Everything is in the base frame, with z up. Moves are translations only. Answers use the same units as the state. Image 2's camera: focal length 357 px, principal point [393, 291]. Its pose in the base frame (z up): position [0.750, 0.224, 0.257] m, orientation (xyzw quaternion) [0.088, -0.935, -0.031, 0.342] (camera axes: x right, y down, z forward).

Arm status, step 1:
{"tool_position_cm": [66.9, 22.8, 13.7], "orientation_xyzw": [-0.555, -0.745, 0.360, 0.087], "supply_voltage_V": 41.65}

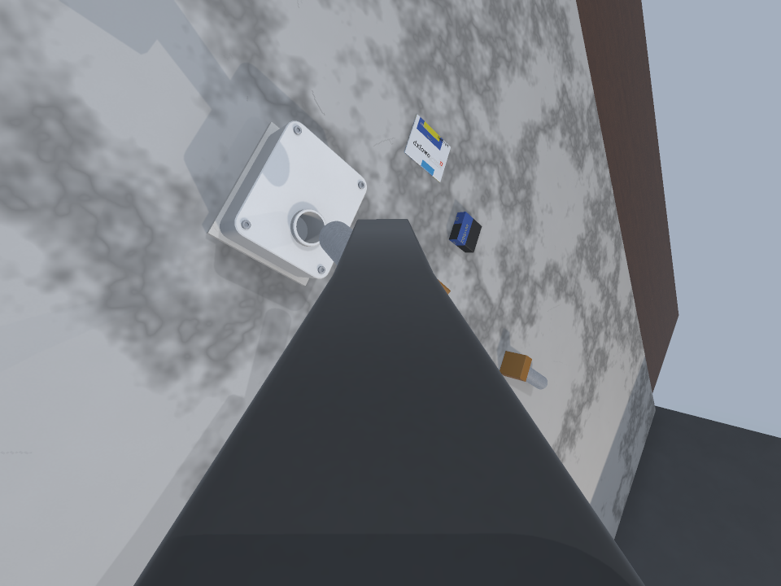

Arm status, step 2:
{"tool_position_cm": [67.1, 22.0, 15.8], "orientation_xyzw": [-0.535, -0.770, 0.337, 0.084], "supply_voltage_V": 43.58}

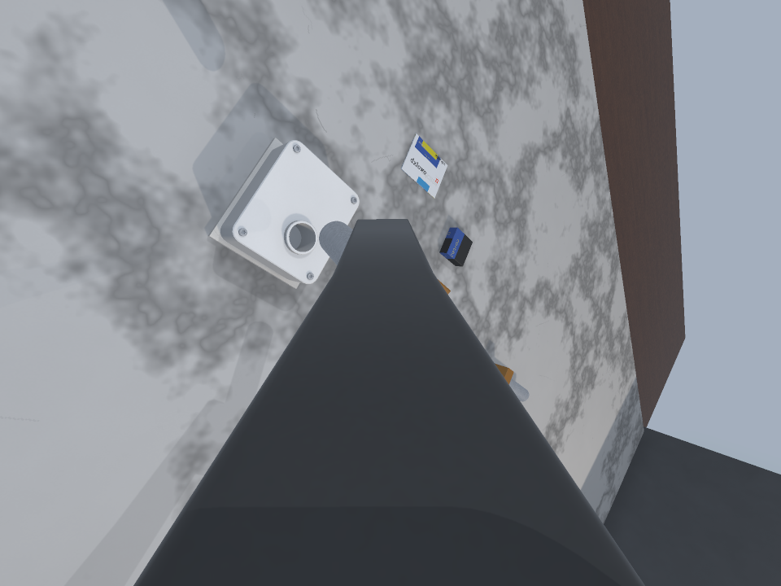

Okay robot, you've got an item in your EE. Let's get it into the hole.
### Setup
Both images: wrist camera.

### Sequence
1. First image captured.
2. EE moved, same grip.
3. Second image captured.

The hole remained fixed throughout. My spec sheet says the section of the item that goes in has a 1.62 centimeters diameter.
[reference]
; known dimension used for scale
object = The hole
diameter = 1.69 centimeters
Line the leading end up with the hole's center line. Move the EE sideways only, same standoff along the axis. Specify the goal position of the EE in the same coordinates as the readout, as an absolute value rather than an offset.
[66.6, 21.9, 15.8]
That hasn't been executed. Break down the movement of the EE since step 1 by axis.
[0.2, -0.8, 2.1]
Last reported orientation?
[-0.535, -0.770, 0.337, 0.084]
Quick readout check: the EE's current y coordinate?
22.0 cm
